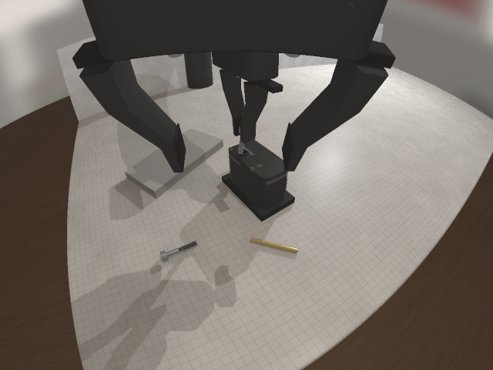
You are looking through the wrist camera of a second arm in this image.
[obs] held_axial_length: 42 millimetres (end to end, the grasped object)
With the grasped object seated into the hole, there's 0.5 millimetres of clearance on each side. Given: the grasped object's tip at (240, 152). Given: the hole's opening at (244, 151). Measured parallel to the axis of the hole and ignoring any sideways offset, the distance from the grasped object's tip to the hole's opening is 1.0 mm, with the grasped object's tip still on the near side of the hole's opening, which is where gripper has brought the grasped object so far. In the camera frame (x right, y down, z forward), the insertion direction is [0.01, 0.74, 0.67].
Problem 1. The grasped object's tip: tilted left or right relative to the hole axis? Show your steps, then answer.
Tip at (240, 152)
10 mm back along its center line: (241, 147)
If it were straight, that would be at (240, 145)
The difference has a component of 1.1 px right
At about 0.84 px/mm, that's 1.1 / 0.84 = 1.3 mm
Its rear end leans asin(1.3 / 10) = 7° that way, so its tip points left
Answer: left
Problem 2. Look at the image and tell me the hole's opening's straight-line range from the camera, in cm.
30.0 cm
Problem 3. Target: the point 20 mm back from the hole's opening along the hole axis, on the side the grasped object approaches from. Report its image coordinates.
(243, 137)
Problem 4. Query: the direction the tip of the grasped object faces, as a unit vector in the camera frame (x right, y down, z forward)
[-0.13, 0.53, 0.84]
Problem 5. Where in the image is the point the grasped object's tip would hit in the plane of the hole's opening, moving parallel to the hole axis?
(240, 153)
